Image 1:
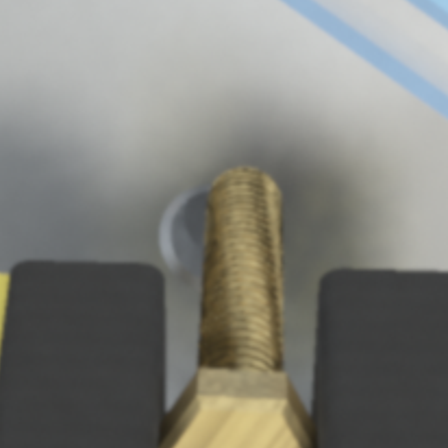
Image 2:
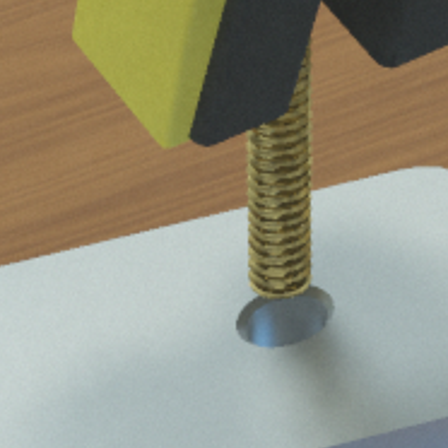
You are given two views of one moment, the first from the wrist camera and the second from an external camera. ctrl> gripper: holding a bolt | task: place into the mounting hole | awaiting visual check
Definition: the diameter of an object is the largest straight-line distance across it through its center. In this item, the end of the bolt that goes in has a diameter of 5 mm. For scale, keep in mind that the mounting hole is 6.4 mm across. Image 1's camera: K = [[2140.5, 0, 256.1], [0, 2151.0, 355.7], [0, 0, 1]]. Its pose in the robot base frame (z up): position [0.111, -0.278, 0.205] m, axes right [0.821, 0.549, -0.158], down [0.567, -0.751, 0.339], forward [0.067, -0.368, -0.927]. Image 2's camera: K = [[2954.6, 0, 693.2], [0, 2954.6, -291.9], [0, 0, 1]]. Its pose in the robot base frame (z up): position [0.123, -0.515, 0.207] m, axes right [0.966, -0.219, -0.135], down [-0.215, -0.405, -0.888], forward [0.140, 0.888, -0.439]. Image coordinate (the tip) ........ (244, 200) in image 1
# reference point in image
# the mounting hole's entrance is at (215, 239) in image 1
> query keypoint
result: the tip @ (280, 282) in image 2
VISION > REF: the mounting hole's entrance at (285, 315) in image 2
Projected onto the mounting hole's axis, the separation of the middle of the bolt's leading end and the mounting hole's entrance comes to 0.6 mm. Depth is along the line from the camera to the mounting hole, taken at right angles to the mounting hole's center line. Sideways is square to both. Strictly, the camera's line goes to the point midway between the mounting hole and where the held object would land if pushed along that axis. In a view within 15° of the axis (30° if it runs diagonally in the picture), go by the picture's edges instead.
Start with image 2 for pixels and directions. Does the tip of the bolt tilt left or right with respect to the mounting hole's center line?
left
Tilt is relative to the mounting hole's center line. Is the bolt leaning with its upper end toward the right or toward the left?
Its upper end is leaning toward the right.
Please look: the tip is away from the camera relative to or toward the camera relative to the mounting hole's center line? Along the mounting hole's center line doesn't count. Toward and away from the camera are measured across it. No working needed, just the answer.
away
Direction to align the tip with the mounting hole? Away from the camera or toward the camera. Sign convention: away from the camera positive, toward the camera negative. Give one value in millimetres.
-4
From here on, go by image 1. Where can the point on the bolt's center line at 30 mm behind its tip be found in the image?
(239, 417)
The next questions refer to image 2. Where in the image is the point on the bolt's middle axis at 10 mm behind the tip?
(279, 173)
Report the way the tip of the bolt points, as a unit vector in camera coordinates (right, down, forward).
[-0.05, 0.91, 0.41]
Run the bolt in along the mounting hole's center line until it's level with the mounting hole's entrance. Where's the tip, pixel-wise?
(281, 288)
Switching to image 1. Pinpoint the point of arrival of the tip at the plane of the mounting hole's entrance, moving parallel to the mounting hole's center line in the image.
(245, 198)
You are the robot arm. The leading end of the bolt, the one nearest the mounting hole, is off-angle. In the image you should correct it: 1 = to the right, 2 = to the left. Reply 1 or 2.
1
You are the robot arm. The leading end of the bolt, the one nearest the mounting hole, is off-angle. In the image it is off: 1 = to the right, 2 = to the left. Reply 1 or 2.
2
